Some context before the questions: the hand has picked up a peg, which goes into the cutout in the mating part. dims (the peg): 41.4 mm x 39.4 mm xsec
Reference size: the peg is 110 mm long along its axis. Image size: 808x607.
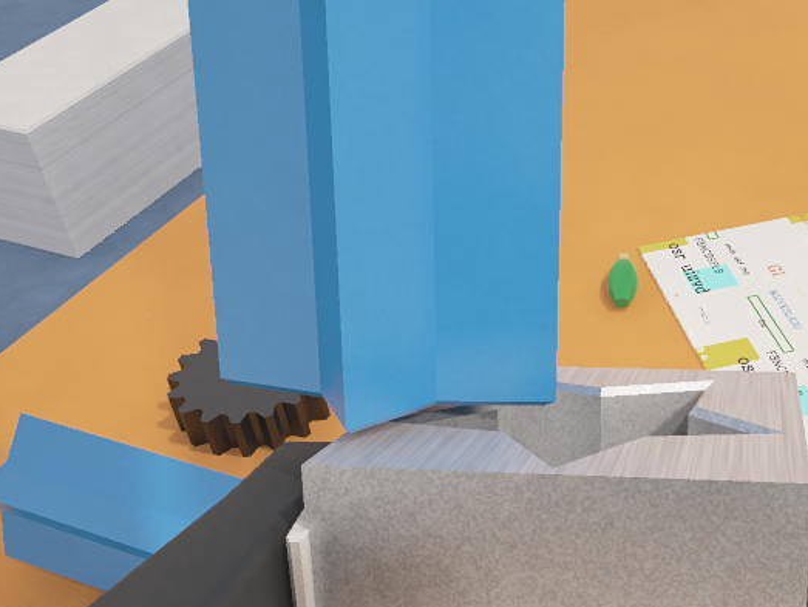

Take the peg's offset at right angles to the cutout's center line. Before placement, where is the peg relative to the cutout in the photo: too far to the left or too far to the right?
It's too far to the left.
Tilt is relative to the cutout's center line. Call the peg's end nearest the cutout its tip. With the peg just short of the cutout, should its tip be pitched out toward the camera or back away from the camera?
Out toward the camera
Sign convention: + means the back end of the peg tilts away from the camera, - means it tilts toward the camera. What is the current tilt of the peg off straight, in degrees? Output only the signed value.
-5
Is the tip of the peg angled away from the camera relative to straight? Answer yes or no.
yes
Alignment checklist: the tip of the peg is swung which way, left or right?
left
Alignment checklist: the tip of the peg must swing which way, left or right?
right
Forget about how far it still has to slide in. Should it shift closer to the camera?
Yes
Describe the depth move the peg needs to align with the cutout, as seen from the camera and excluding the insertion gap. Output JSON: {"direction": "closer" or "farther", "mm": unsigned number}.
{"direction": "closer", "mm": 8.2}
